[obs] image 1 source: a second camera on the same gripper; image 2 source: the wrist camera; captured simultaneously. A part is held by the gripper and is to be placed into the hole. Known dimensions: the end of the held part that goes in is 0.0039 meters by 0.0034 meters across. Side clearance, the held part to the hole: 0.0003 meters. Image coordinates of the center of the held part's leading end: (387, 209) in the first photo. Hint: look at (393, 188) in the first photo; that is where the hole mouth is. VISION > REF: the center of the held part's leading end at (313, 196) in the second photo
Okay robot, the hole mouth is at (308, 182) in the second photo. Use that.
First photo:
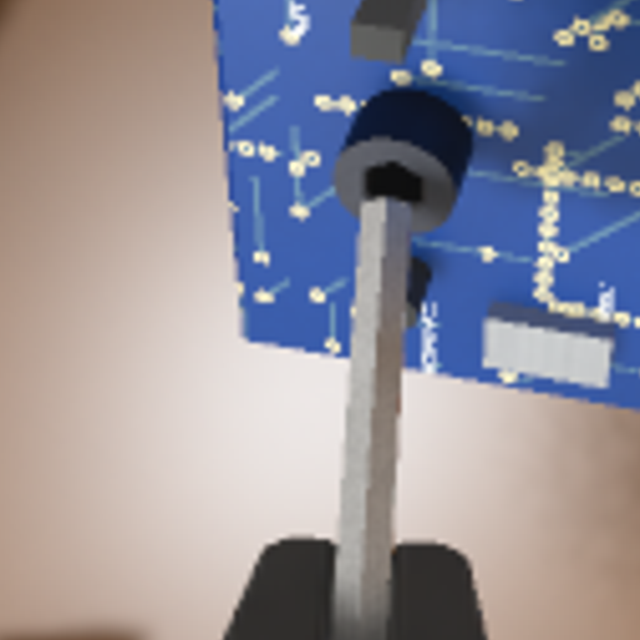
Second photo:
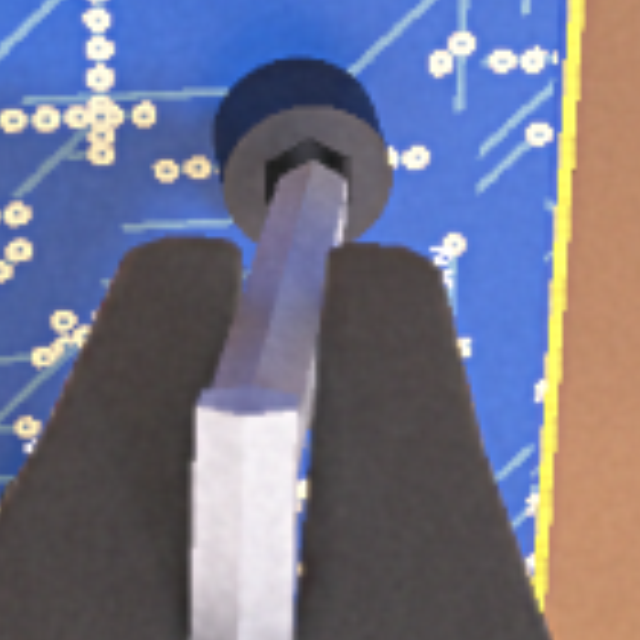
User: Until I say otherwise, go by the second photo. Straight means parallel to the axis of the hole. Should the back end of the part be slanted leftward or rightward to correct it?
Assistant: It should be slanted rightward.
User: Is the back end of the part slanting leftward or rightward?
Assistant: It slants leftward.
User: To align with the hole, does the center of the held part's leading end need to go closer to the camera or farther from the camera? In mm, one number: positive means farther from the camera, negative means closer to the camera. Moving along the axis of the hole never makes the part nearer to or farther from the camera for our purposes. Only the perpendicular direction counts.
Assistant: 0.2
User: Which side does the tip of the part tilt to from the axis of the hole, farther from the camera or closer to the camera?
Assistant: Farther
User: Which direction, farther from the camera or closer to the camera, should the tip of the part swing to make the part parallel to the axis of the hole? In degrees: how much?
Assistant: 19.5° closer
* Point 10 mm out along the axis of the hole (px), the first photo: (356, 287)
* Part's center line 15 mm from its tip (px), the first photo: (373, 409)
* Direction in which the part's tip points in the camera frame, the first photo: [0.02, -0.93, 0.36]
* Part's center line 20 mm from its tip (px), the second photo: (289, 289)
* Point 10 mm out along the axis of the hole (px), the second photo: (334, 282)
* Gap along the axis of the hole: 1.9 mm
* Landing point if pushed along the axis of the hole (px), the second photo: (308, 178)
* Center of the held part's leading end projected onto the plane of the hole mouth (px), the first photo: (394, 190)
